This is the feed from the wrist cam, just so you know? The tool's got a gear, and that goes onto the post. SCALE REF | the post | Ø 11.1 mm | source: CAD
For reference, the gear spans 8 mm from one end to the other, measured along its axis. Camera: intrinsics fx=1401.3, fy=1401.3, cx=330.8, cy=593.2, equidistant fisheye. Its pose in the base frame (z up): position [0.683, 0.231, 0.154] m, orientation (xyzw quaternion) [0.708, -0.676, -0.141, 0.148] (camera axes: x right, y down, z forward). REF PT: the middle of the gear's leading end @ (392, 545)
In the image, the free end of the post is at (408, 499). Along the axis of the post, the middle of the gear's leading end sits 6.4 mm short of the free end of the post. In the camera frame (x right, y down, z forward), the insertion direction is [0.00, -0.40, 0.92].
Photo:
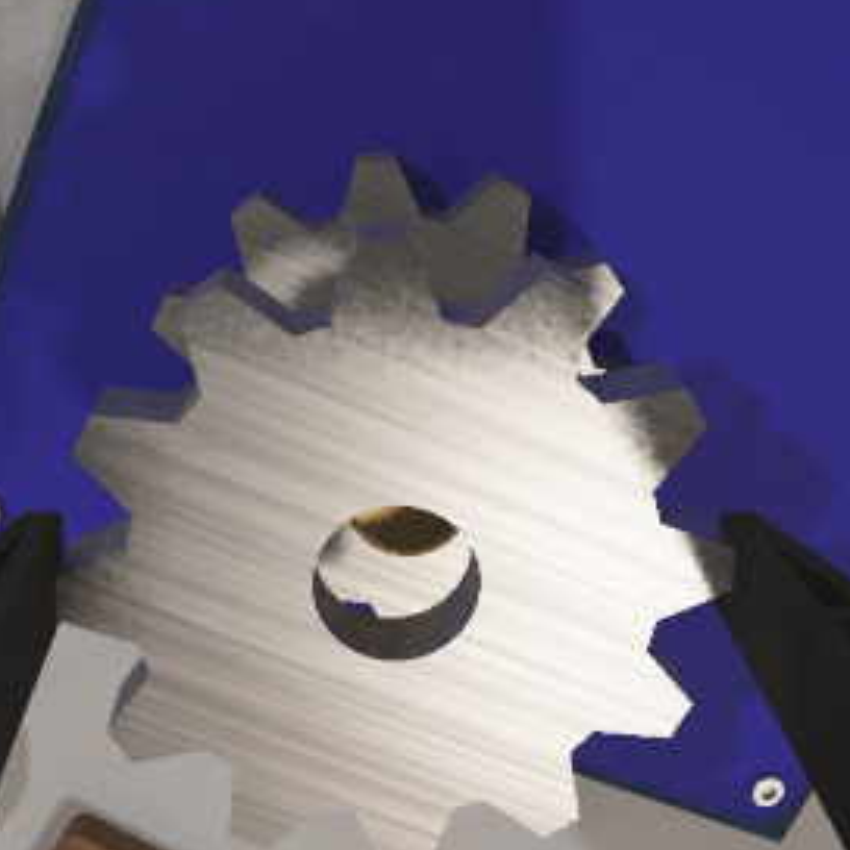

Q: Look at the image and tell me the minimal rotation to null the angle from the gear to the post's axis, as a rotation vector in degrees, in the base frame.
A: [0, 0, 0]
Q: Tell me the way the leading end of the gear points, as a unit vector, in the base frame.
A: [0.00, 0.00, -1.00]
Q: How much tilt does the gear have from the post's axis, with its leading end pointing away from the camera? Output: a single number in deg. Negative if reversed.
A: 0
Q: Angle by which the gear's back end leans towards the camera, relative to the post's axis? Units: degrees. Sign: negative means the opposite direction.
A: 0
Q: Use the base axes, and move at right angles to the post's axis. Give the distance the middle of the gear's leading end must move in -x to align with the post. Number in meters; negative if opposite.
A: -0.0018
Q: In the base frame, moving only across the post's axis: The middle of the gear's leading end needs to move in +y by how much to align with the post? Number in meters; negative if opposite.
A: -0.0016
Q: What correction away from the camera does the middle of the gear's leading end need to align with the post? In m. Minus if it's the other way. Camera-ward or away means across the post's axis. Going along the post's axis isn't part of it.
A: -0.0015
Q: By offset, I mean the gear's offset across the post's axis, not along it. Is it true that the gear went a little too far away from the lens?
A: Yes
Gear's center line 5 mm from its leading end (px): (394, 569)
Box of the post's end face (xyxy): [353, 446, 464, 551]
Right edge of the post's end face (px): (463, 492)
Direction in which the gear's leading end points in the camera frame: [0.00, -0.40, 0.92]
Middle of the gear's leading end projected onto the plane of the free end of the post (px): (389, 518)
